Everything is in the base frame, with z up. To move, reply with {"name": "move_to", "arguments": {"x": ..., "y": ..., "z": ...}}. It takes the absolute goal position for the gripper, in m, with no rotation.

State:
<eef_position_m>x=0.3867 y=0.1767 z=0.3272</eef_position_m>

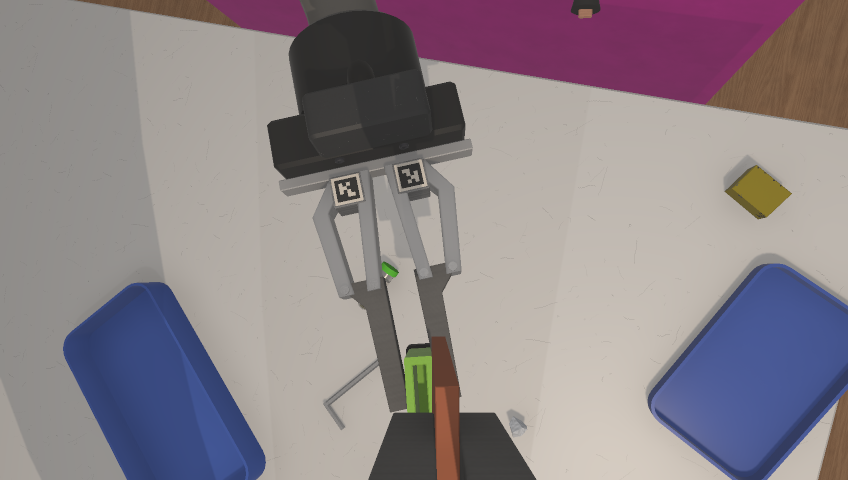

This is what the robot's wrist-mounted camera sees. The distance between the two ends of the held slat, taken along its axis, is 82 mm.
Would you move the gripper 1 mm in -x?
{"name": "move_to", "arguments": {"x": 0.3857, "y": 0.1767, "z": 0.3272}}
